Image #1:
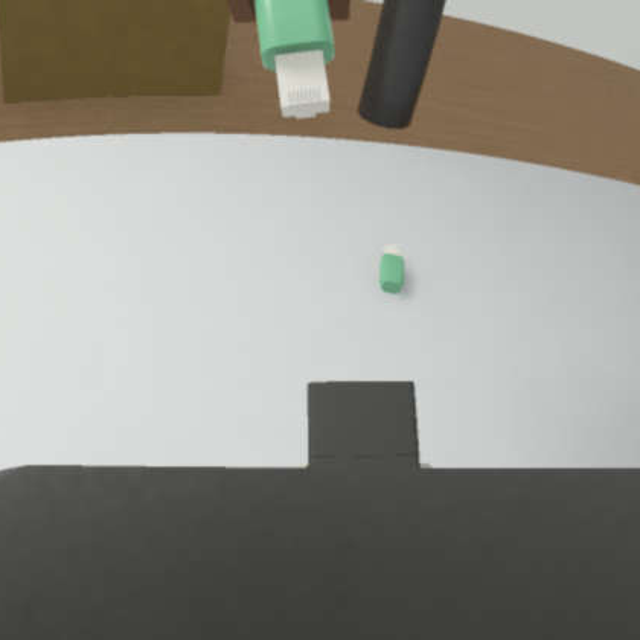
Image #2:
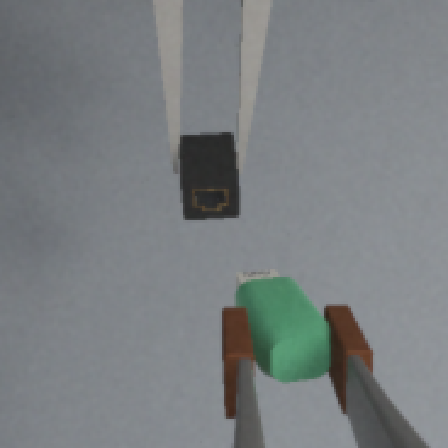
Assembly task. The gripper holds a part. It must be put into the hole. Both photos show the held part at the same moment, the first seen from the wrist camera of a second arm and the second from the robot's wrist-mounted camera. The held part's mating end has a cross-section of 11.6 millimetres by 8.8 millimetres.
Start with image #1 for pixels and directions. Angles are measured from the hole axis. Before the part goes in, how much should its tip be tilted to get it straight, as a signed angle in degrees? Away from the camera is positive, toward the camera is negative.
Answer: -23.9°
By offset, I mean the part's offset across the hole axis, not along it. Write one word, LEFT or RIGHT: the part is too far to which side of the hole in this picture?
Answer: LEFT
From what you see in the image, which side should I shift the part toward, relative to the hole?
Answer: The right
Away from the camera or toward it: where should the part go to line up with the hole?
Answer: Away from it
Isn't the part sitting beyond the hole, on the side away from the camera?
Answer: No
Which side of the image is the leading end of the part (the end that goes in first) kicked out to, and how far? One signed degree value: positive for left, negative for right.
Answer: -5.9°
